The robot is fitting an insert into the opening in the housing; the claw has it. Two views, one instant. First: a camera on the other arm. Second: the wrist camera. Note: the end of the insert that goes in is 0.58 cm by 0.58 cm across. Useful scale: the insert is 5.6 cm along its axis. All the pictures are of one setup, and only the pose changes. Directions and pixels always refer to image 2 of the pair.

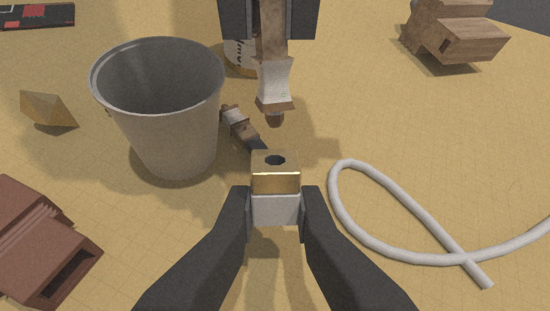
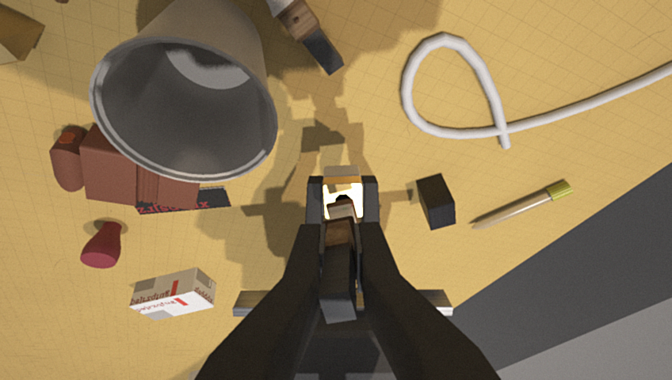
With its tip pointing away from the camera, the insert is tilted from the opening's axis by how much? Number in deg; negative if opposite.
2.8

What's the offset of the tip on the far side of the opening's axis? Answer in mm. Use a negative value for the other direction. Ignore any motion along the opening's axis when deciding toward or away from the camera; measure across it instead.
-2.1

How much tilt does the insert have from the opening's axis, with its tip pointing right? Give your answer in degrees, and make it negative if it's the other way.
3.0

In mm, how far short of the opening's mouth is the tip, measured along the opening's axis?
11.7 mm

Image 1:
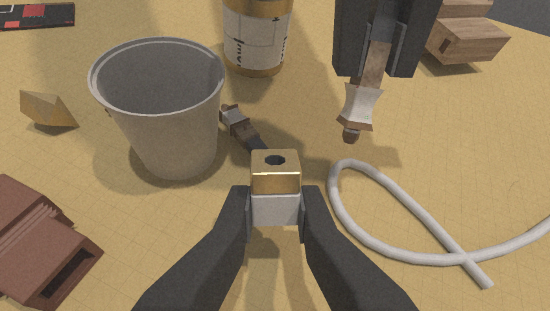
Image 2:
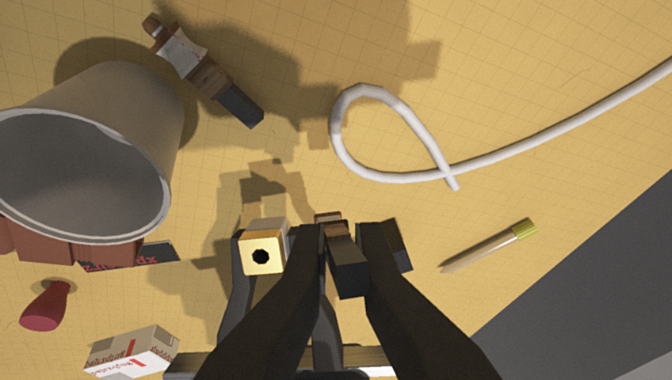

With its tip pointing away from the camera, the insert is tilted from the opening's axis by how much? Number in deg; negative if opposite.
12.2

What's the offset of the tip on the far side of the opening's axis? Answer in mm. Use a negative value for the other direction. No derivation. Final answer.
-21.4

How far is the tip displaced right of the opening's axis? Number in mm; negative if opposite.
22.4

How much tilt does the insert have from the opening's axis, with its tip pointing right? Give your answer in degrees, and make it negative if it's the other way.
-4.9

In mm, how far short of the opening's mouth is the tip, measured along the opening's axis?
0.6 mm

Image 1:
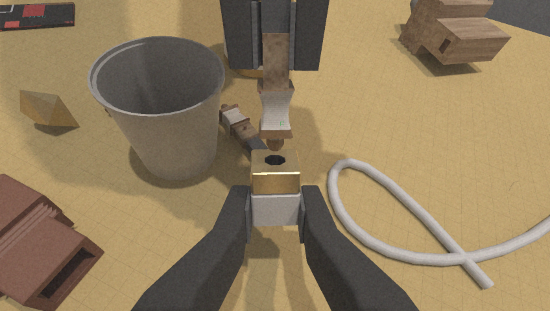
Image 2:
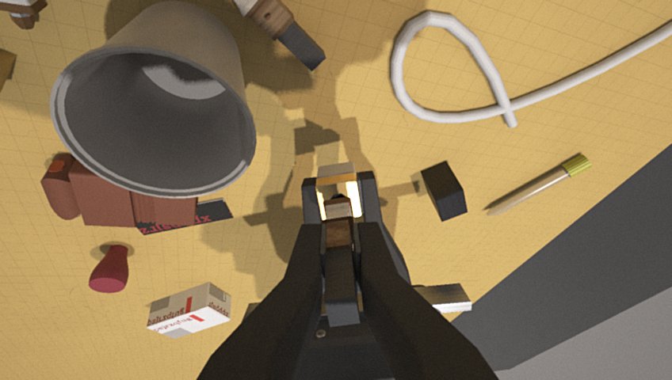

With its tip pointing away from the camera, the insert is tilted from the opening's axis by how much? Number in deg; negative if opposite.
0.0

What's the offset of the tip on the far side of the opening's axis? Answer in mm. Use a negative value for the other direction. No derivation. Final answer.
0.1

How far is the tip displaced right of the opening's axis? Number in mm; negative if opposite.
0.0

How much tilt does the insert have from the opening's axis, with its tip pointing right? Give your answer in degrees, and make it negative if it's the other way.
0.1

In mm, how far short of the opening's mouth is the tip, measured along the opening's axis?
4.5 mm

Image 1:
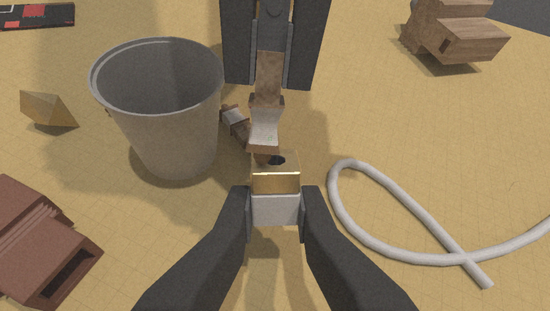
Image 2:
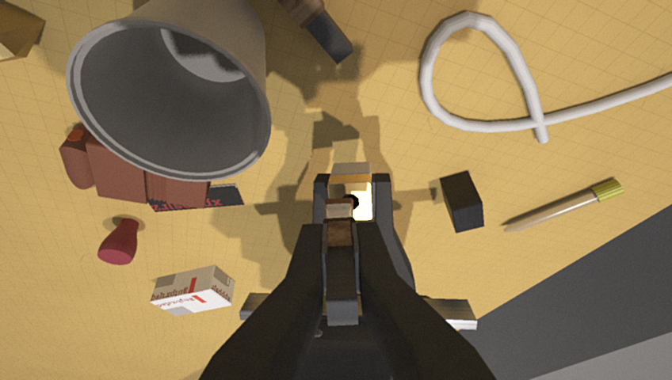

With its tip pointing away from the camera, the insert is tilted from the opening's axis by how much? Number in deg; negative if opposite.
1.3

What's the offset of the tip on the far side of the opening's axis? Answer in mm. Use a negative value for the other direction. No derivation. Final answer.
2.5

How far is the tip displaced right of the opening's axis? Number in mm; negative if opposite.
-4.2

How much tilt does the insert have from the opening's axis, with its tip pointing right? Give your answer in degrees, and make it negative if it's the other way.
-5.1

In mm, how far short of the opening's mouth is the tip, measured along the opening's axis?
0.3 mm

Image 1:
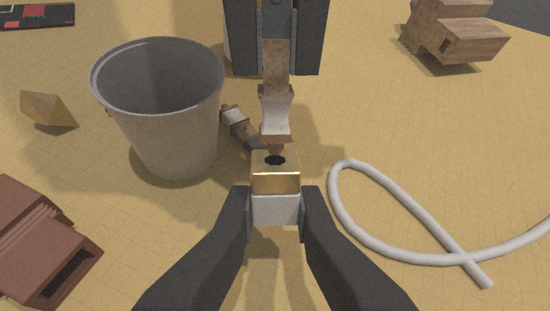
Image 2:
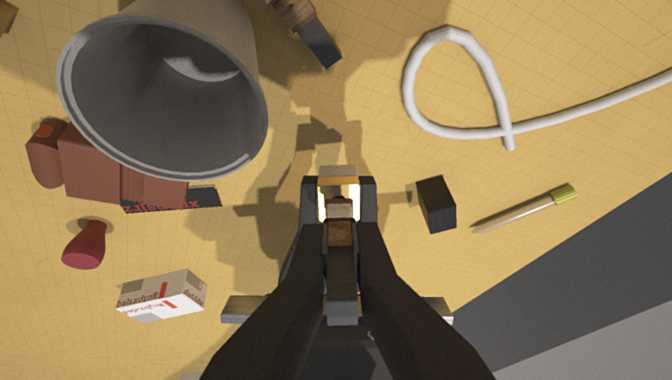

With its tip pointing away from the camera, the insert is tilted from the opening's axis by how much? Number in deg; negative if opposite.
0.0

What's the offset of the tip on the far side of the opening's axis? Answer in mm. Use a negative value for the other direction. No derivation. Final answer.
0.0

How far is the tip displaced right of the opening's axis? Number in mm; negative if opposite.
0.0

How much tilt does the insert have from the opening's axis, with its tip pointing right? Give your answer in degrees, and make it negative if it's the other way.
0.0

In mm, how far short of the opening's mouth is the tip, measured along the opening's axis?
3.0 mm
